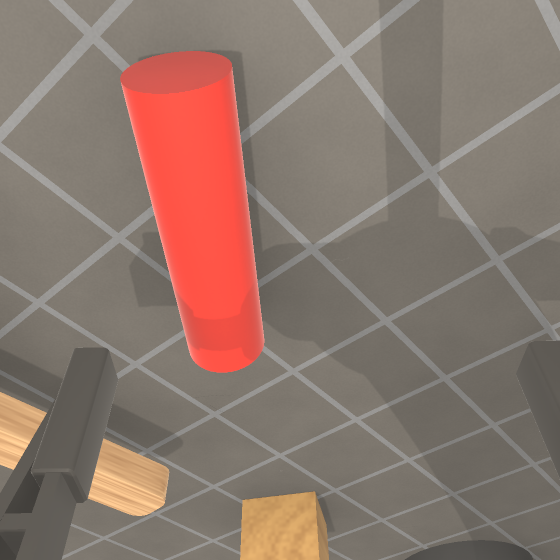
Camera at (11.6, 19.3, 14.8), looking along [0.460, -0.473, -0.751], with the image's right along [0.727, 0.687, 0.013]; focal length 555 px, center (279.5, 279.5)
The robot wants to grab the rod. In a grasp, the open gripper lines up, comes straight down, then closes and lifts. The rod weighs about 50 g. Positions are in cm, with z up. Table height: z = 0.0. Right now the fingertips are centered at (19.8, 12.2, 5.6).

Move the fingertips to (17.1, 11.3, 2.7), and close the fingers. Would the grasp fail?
Yes.
